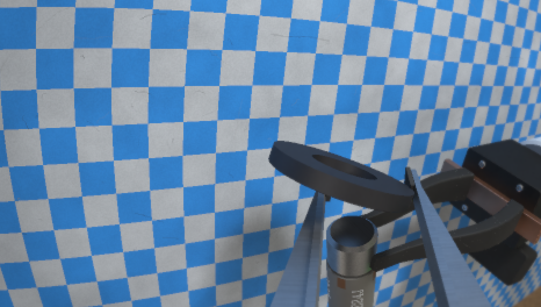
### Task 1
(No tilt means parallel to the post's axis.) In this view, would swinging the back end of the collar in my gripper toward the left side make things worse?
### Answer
No
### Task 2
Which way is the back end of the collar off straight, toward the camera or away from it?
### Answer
Away from the camera, by 29°.
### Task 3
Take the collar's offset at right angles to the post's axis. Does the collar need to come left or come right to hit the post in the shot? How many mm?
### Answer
Right, 6 mm
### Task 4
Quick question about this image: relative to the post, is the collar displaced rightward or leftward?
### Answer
It's displaced leftward.
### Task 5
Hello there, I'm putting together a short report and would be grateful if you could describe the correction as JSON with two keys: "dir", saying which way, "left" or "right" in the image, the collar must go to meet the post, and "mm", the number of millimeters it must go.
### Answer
{"dir": "right", "mm": 6}
